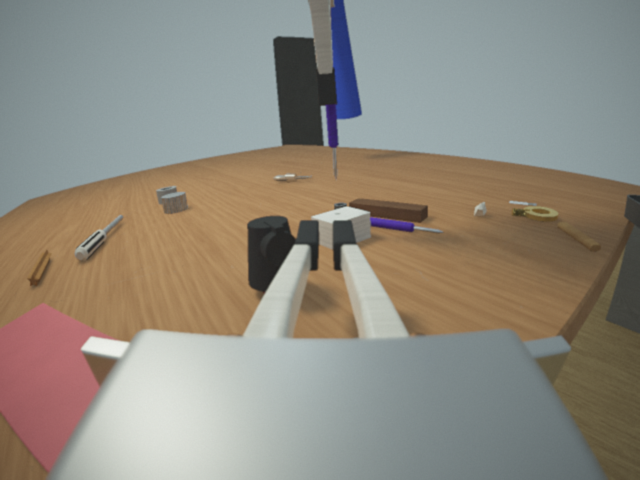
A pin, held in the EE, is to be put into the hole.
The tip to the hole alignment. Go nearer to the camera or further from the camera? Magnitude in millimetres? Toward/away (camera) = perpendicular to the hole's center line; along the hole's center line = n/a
Unclear from this view: probably between 4 mm nearer and 8 mm further. A closer look or another angle would help.

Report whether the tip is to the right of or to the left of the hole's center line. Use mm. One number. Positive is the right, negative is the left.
0

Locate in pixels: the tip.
[336, 180]

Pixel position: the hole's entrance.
[337, 213]

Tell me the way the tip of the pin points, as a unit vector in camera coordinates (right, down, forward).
[0.07, 0.94, 0.33]

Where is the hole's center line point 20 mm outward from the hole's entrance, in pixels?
[336, 188]

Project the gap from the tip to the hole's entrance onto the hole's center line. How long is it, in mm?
26 mm

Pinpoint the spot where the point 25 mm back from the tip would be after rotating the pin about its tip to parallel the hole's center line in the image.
[333, 148]

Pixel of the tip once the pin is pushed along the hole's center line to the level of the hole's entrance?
[338, 213]
